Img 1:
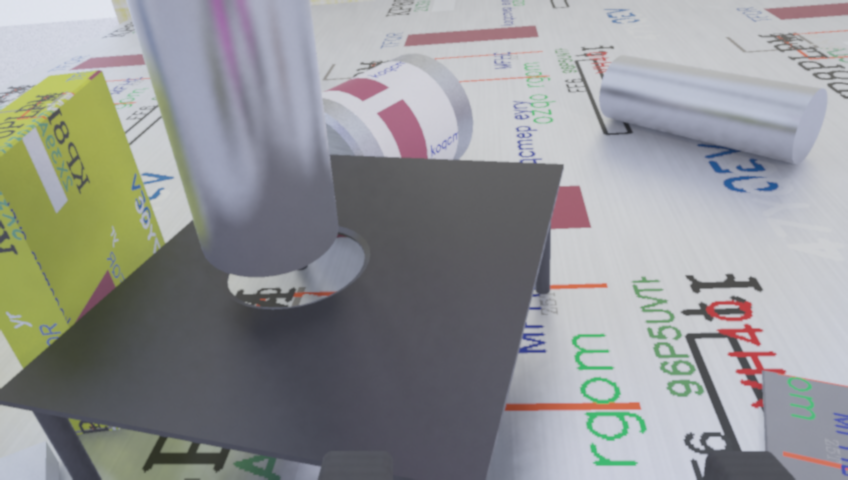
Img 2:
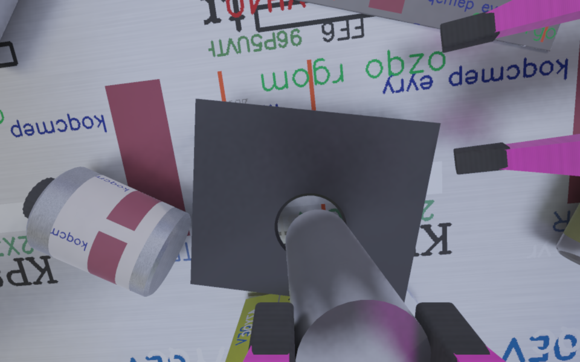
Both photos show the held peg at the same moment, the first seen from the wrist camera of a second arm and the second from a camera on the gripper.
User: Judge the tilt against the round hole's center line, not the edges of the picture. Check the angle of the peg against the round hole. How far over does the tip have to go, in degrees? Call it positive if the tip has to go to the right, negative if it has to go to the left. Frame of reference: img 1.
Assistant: +2°

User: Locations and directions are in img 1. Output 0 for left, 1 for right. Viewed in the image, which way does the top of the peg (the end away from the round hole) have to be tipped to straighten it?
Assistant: 0

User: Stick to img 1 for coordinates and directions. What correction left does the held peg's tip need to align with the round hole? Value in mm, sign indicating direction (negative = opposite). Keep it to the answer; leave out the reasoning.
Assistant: -4.0

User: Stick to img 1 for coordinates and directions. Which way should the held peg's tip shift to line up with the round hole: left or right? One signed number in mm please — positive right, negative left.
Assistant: 4.0

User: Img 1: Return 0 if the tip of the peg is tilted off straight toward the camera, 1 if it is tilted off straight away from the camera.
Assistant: 1

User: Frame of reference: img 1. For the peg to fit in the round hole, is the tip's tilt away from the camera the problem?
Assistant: Yes

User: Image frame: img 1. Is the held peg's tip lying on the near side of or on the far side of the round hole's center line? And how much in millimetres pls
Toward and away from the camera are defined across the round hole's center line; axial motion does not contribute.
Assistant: 2.1 mm to the near side
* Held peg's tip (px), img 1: (271, 232)
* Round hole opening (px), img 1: (296, 262)
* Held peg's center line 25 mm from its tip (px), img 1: (251, 140)
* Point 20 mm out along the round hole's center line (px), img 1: (279, 192)
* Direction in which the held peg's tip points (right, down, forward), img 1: [0.01, 0.78, 0.63]
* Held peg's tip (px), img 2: (317, 241)
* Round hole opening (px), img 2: (310, 227)
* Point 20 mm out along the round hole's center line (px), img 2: (310, 243)
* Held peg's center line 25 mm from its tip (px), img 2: (324, 259)
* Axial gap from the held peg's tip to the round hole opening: 11.2 mm
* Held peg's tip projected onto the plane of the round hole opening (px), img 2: (317, 232)
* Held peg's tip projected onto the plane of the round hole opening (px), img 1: (281, 270)

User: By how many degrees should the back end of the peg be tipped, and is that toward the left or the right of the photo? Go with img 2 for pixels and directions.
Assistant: 6°, toward the left.

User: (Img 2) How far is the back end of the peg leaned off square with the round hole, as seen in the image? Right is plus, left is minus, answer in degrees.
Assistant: 6°

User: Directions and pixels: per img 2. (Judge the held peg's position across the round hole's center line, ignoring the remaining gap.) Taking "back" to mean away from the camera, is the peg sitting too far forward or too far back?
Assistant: too far back
